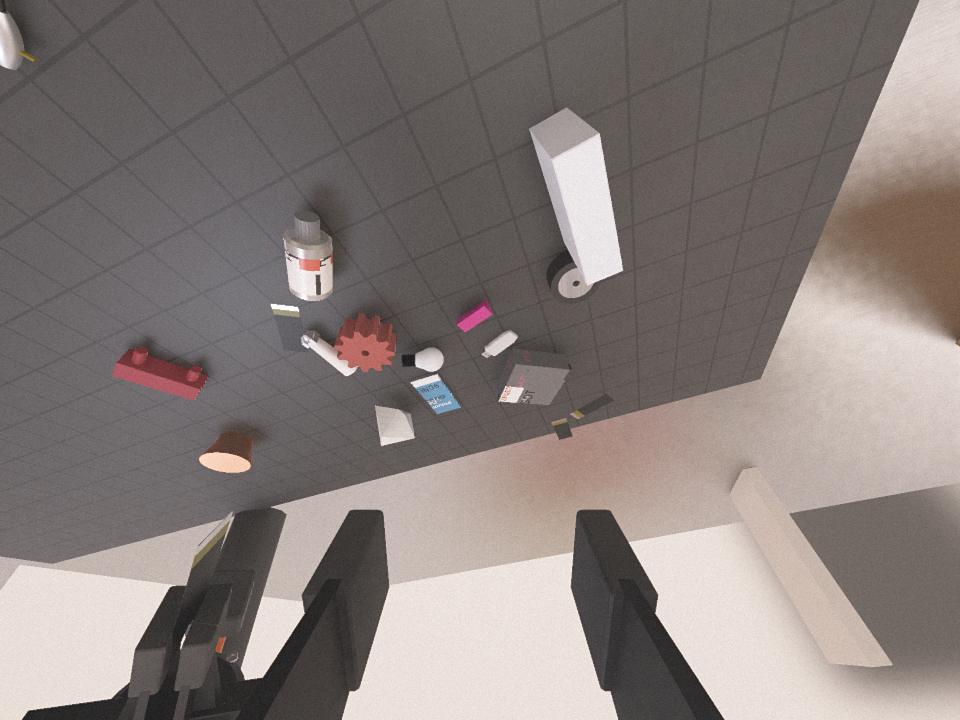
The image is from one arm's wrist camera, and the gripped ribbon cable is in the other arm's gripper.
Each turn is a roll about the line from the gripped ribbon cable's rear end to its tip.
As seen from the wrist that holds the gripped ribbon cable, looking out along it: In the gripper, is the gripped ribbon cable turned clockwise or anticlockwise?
Anticlockwise

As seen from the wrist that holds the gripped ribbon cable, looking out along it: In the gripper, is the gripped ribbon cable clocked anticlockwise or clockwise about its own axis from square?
Anticlockwise

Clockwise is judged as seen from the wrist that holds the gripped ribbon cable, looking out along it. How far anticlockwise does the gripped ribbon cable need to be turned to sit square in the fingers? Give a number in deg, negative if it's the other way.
-16
